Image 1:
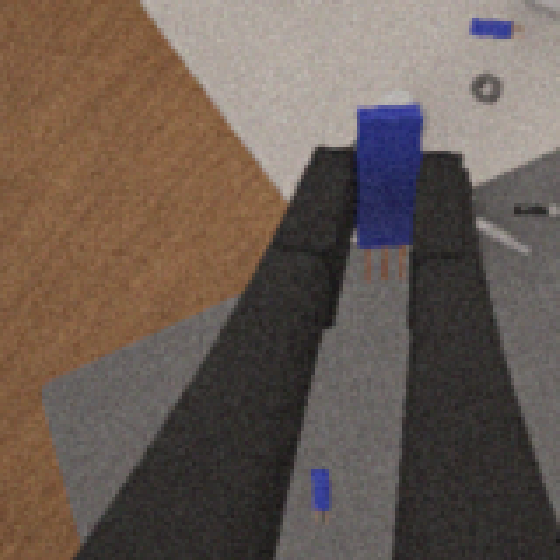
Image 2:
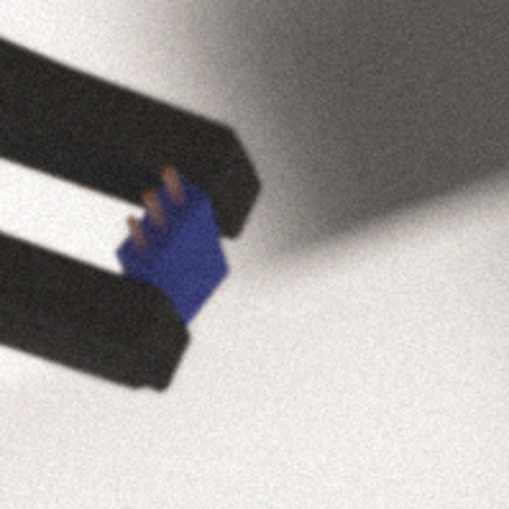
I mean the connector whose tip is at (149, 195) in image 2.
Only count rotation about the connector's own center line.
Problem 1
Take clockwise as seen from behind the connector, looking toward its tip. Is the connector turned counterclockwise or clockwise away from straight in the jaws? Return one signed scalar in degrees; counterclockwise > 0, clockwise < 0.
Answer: 13
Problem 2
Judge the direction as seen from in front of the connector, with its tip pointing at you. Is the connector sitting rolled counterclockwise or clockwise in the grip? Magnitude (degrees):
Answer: Clockwise, 13°
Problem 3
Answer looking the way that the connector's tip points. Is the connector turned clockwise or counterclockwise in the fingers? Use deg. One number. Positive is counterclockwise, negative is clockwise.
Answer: 13
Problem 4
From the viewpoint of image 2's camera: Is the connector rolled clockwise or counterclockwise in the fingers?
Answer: Clockwise
